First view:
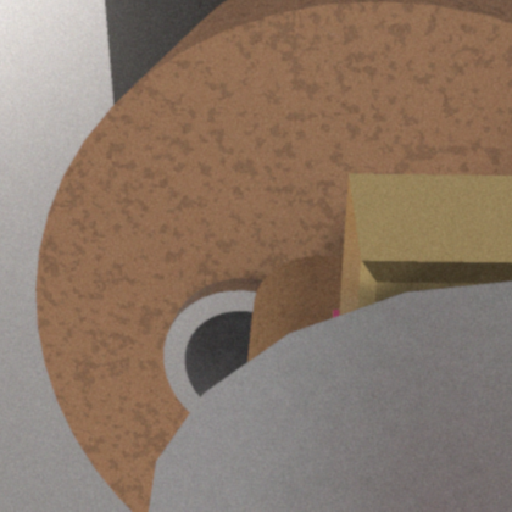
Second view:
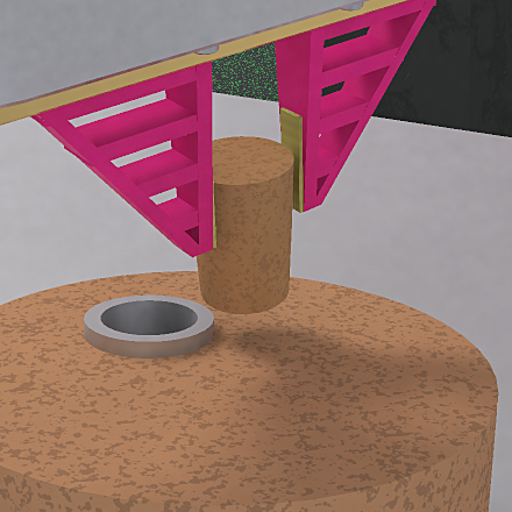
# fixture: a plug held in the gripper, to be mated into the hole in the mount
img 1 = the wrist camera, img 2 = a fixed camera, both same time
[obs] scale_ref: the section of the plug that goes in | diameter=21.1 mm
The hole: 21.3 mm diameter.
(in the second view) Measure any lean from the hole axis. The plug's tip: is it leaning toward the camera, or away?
away
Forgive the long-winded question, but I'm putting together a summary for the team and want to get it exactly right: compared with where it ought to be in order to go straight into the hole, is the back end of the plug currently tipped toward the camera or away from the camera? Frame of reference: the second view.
Toward
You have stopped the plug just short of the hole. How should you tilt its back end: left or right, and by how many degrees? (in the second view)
Right, 4°
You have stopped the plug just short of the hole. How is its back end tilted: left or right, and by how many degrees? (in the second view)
Left, 4°
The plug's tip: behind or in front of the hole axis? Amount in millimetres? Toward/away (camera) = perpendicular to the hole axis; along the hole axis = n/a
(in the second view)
0 mm
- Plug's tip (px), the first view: (320, 307)
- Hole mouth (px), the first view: (248, 368)
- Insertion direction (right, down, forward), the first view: [0.17, -0.28, 0.94]
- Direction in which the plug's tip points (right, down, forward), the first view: [0.02, -0.46, 0.89]
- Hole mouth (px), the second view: (149, 317)
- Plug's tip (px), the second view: (244, 289)
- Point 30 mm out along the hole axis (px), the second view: (150, 184)
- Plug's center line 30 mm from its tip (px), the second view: (239, 166)
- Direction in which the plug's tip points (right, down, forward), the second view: [0.04, 0.89, 0.46]
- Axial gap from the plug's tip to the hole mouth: 7 mm
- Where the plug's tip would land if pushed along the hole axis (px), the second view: (243, 317)
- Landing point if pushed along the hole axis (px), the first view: (324, 282)
